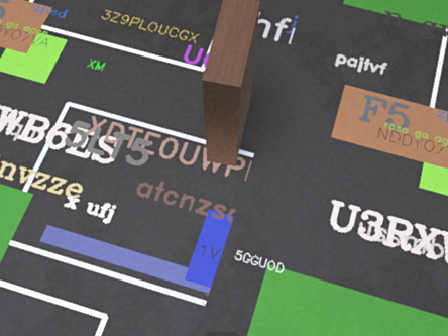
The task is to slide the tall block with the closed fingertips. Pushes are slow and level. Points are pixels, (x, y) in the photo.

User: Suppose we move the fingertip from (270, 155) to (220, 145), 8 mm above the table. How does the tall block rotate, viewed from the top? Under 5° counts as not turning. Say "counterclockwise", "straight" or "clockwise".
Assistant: clockwise
